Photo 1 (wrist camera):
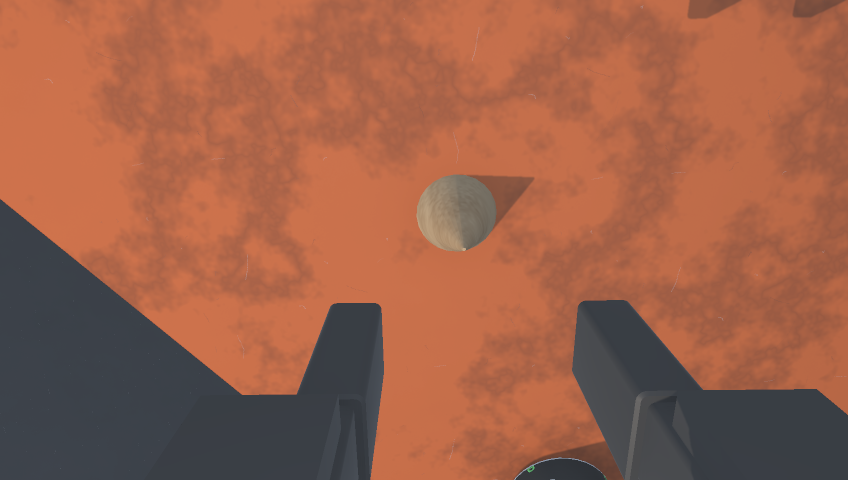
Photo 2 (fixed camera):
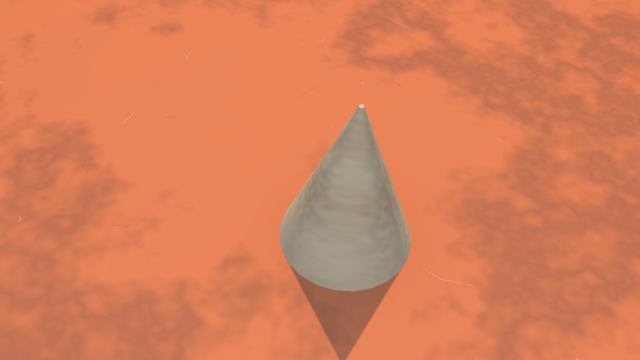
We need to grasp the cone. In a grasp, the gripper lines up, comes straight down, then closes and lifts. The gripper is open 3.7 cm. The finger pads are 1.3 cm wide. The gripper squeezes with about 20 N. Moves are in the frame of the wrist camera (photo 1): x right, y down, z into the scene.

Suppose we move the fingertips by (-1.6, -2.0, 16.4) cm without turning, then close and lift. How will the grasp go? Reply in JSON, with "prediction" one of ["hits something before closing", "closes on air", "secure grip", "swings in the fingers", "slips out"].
{"prediction": "hits something before closing"}

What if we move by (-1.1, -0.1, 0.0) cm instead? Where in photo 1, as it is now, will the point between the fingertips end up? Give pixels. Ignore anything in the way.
(419, 331)

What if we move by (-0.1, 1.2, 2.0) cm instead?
(465, 376)

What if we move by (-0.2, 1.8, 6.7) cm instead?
(449, 356)

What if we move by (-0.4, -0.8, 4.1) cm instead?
(447, 281)

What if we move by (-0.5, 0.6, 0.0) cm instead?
(450, 371)

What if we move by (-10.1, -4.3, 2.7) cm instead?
(57, 141)
